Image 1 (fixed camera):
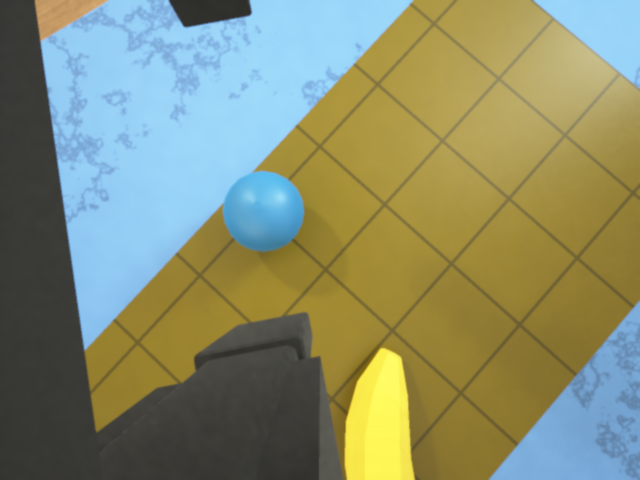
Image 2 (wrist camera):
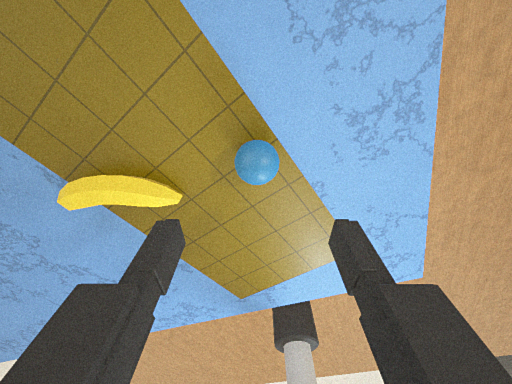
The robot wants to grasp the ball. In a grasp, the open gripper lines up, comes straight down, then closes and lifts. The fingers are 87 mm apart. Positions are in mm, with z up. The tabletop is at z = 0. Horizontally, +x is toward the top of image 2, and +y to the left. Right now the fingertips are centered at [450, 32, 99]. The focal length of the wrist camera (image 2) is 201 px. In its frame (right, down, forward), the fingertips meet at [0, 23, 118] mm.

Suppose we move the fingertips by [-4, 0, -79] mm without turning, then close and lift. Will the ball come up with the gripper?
Yes.

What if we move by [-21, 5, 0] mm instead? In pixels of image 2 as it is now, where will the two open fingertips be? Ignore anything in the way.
[181, 255] and [316, 255]

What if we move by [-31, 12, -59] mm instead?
[196, 209] and [291, 209]

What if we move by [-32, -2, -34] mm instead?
[206, 229] and [312, 229]

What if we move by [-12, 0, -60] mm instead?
[206, 192] and [306, 192]

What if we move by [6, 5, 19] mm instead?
[159, 250] and [336, 250]

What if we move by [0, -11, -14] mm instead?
[206, 216] and [341, 216]

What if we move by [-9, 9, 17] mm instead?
[159, 266] and [319, 266]

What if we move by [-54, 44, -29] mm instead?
[155, 252] and [256, 252]
